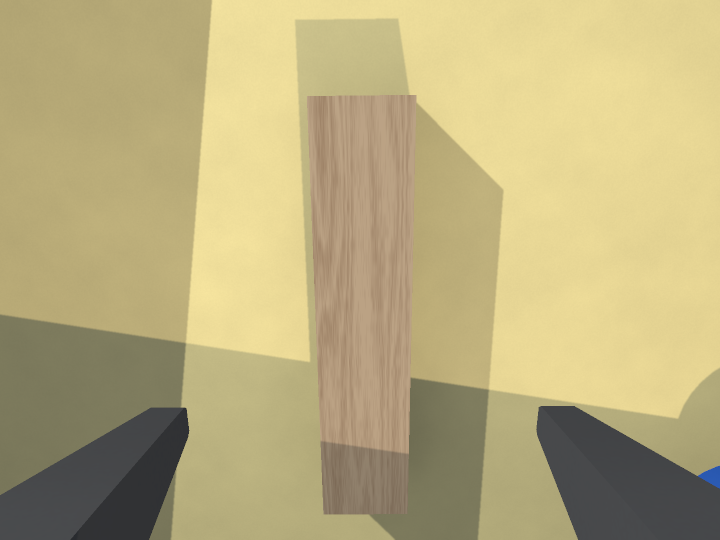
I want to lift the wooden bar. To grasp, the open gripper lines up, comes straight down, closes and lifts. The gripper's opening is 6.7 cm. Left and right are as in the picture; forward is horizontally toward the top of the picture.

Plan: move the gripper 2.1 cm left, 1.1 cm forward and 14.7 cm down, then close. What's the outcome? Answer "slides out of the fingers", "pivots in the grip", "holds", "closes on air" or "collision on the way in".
collision on the way in

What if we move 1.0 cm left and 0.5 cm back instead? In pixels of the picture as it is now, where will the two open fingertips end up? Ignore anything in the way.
(137, 443) and (480, 442)

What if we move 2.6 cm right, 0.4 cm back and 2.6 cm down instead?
(330, 372) and (609, 371)
